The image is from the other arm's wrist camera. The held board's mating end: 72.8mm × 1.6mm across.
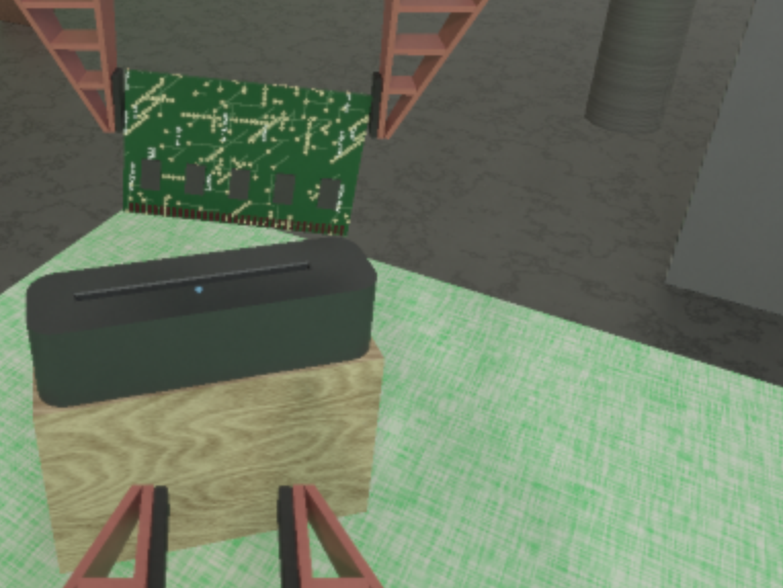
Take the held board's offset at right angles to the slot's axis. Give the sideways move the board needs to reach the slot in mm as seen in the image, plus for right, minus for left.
-12.5 mm

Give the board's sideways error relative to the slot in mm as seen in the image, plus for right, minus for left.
+12.5 mm

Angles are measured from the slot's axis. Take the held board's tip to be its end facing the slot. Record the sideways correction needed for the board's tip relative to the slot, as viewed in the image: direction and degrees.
Right, 5°

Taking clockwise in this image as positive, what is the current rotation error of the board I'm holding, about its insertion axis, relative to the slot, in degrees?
+17°

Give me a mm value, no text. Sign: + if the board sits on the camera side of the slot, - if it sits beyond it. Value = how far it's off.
-14.0

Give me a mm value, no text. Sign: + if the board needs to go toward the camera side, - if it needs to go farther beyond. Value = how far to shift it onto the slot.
14.0

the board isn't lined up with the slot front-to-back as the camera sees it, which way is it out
back, away from the camera
